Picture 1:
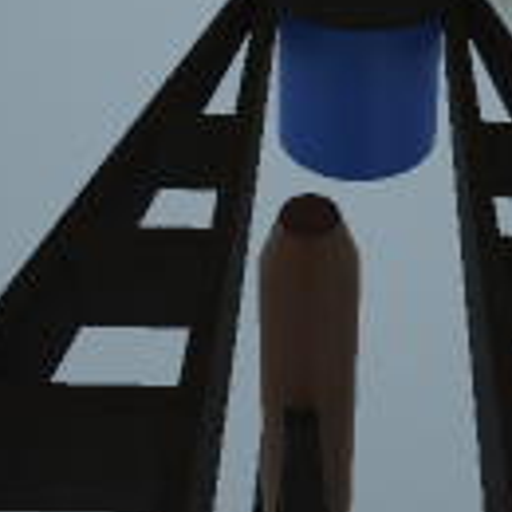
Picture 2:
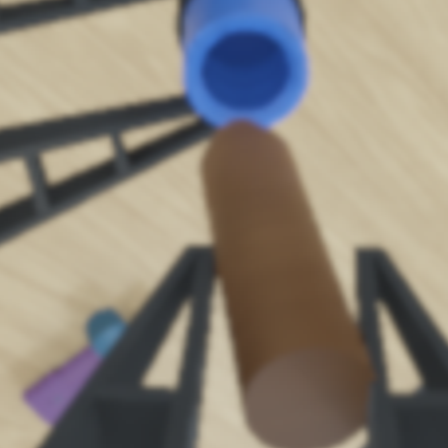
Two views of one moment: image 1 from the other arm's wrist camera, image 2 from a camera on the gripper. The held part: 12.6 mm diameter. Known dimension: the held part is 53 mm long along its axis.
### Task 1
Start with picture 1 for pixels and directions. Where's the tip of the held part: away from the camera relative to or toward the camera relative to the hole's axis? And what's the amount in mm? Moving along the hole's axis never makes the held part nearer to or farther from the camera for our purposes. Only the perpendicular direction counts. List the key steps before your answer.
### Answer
Picture 1: tip at x=309, y=215, hole at x=357, y=134
Picture 2: tip at x=239, y=141, hole at x=246, y=74
Let g be the gap along the axis, d the offset away from picture 1's camera, and s the offset to the right in picture 1
s ≈ -5.5 mm
In picture 1 it looks 9.5 mm out along the axis: 0.82 g - 0.57 d - 0.02 s = 9.5
In picture 2 it looks -1.8 mm across the axis (right is positive): 1.0 d - 0.04 s = -1.8
Solving: g = 10.0 mm, d = -2.0 mm
=> 2.0 mm toward
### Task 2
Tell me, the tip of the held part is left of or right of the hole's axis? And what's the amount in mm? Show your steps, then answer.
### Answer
Tip at x=309, y=215, hole at x=357, y=134
Gap along the axis ≈ 10.1 mm
Pushed straight in, it lands at x=309, y=143
Its miss has a component of 47.1 px left
Scale that way ≈ 8.62 px/mm
Offset = 47.1 / 8.62 = 5.5 mm
=> 5.5 mm left
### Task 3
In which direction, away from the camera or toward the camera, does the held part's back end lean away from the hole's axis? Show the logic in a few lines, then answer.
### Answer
Tip at x=309, y=215
30 mm back along its center line: x=308, y=387
If it were straight, that would be at x=309, y=405
The difference has a component of 17.3 px away from the camera
At about 6.44 px/mm, that's 17.3 / 6.44 = 2.7 mm
Its back end leans asin(2.7 / 30) = 5° that way, so its tip points toward the camera
=> Away
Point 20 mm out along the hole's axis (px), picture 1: x=354, y=270
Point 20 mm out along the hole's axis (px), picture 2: x=252, y=137
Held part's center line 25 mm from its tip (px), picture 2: x=266, y=239
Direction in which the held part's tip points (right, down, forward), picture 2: [-0.15, -0.44, 0.88]
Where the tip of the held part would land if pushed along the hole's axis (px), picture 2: x=237, y=110
